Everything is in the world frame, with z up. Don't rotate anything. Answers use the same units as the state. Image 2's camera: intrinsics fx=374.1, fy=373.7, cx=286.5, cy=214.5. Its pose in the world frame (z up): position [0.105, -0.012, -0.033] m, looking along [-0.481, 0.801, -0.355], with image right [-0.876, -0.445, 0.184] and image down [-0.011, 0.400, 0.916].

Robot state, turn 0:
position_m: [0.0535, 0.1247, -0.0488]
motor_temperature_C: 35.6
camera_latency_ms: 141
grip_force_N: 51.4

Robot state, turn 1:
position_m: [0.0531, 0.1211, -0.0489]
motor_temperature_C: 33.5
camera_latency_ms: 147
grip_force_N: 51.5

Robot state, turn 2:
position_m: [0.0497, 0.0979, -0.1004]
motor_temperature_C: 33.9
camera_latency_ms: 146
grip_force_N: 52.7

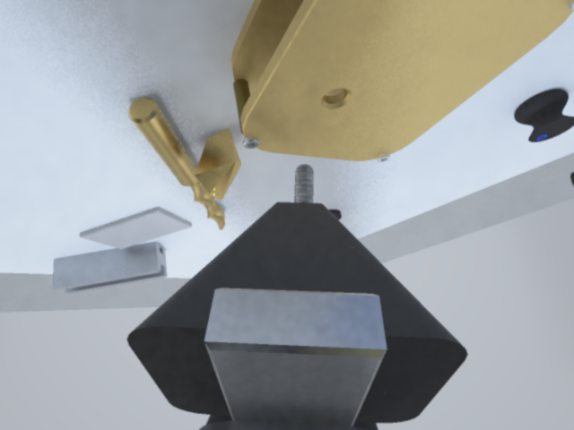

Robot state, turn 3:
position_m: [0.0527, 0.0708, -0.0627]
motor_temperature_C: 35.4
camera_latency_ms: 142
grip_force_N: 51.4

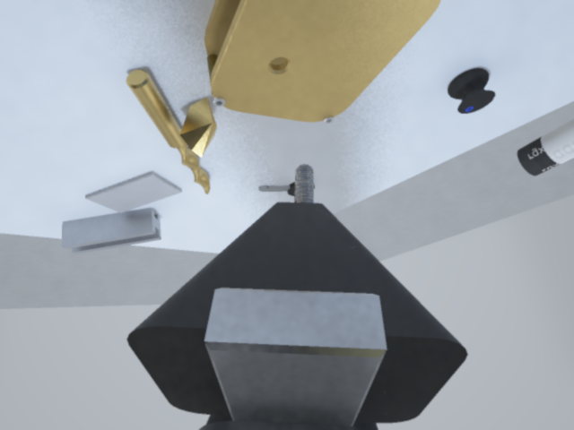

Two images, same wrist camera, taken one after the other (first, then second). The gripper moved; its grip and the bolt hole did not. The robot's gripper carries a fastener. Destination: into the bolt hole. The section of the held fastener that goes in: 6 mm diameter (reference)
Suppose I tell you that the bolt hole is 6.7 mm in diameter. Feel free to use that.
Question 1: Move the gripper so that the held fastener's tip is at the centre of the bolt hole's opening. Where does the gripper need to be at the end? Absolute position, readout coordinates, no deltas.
[0.0524, 0.0718, -0.1080]
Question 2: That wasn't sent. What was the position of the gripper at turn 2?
[0.0497, 0.0979, -0.1004]
